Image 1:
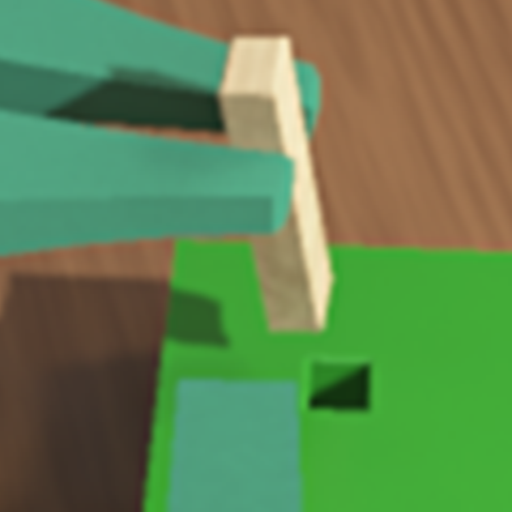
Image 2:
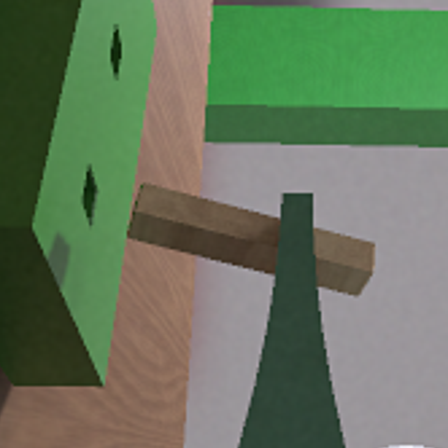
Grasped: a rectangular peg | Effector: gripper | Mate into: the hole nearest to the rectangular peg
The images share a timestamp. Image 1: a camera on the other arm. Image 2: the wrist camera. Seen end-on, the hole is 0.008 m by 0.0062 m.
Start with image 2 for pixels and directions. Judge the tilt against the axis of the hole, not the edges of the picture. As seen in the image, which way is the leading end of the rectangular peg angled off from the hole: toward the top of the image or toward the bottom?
top
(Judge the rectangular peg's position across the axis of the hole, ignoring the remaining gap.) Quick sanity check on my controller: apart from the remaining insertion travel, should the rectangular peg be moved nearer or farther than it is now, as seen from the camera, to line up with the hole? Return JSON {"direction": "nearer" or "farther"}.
{"direction": "farther"}
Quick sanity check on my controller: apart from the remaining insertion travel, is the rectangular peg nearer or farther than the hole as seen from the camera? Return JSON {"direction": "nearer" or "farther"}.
{"direction": "nearer"}
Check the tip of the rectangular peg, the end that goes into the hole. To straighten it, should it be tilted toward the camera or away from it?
Away from it
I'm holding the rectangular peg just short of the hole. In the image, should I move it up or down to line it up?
up
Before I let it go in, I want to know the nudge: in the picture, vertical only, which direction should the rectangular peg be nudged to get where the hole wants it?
Up
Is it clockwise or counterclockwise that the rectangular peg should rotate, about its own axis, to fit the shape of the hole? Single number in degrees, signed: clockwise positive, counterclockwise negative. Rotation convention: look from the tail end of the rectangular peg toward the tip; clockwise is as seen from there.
-7.5
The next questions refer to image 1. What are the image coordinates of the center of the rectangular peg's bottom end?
[300, 305]
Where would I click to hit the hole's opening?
[338, 384]
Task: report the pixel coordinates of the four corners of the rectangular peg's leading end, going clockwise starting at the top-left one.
[281, 277], [330, 279], [320, 334], [270, 331]
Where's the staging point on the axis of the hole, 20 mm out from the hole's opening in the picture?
[343, 226]
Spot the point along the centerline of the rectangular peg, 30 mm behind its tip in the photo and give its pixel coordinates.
[261, 107]
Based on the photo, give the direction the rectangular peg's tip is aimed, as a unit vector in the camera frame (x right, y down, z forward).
[0.12, 0.56, 0.82]
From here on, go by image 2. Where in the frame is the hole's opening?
[90, 196]
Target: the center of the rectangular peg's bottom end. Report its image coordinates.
[133, 209]
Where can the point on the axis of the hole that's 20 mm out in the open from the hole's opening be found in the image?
[223, 198]
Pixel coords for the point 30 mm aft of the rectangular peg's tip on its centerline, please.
[330, 260]
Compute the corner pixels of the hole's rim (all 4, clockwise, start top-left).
[89, 164], [97, 192], [91, 227], [82, 200]
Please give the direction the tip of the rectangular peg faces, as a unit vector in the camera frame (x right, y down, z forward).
[-0.95, -0.27, -0.13]
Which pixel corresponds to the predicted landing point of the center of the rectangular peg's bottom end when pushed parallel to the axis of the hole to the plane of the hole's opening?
[82, 209]
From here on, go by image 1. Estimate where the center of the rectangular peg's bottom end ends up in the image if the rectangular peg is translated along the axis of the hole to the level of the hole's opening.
[299, 362]
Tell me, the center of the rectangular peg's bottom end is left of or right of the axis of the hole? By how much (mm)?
left, 4.1 mm
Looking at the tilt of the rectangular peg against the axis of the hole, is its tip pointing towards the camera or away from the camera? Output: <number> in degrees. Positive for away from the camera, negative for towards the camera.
14.1
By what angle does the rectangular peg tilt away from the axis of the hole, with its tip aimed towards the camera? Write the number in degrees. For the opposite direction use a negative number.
-14.1
